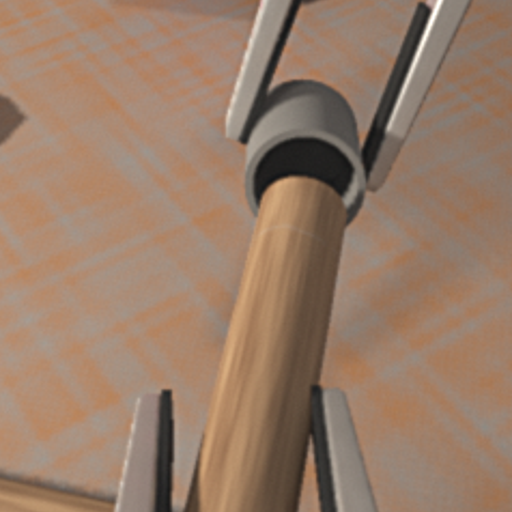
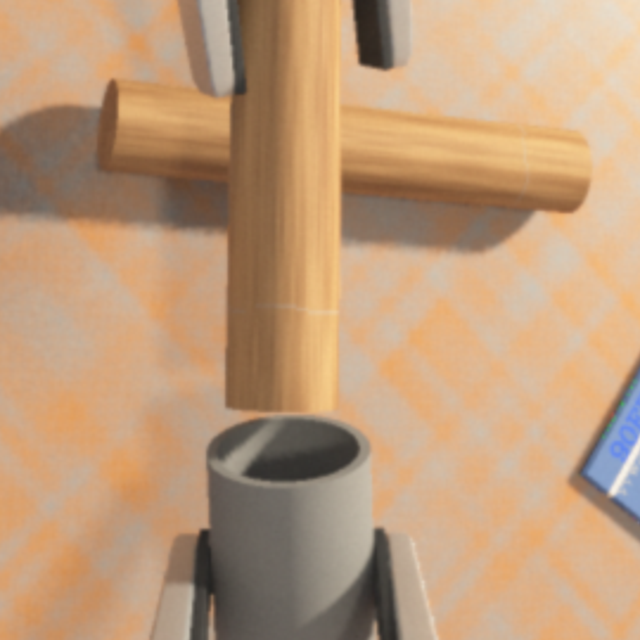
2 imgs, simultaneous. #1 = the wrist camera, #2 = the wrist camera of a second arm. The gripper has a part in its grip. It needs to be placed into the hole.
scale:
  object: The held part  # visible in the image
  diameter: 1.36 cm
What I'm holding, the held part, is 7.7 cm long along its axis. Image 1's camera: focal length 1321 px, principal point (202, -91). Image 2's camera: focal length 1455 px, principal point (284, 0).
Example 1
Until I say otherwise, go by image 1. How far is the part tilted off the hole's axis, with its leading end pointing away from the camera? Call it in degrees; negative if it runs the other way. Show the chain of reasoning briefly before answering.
If it were straight, the part would be seen about 25° from end-on
It's seen about 42° from end-on
Its rear end leans 42 - 25 = 17° farther from the camera, so its leading end points closer to the camera
Answer: -17
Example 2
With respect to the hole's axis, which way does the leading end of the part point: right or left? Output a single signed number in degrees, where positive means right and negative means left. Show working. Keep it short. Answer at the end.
Leading end at (303, 211)
50 mm back along its center line: (248, 478)
If it were straight, that would be at (311, 388)
The difference has a component of 68.6 px left
At about 8.15 px/mm, that's 68.6 / 8.15 = 8.4 mm
Its rear end leans asin(8.4 / 50) = 10° that way, so its leading end points right
Answer: +10
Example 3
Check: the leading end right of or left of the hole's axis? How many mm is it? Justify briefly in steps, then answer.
Leading end at (303, 211), hole at (305, 185)
Gap along the axis ≈ 4.1 mm
Pushed straight in, it lands at (303, 200)
Its miss has a component of 2.2 px left
Scale that way ≈ 6.25 px/mm
Offset = 2.2 / 6.25 = 0.4 mm
Answer: 0.4 mm left
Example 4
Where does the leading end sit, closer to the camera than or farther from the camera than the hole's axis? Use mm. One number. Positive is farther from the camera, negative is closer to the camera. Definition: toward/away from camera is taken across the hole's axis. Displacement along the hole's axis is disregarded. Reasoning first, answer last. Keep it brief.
Image 1: leading end at (303, 211), hole at (305, 185)
Image 2: leading end at (281, 407), hole at (288, 448)
Let g be the gap along the axis, d the offset away from image 1's camera, and s the offset to the right in image 1
s ≈ -0.4 mm
In image 1 it looks 3.9 mm out along the axis: 0.4 g + 0.92 d = 3.9
In image 2 it looks 4.7 mm out along the axis: 0.91 g + 0.39 d - 0.16 s = 4.7
Solving: g = 4.0 mm, d = 2.5 mm
Answer: +2.5
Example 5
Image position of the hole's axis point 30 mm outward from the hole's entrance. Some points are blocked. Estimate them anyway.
(309, 274)
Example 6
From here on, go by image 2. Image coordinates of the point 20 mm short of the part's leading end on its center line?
(283, 237)
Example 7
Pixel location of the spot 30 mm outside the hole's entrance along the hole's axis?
(279, 201)
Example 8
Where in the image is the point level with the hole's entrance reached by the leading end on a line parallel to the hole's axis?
(282, 440)
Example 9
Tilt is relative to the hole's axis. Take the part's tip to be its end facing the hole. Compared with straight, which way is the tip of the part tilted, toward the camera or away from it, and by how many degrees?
Toward the camera, 19°
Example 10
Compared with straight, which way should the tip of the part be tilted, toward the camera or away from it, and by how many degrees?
Away from the camera, 19°
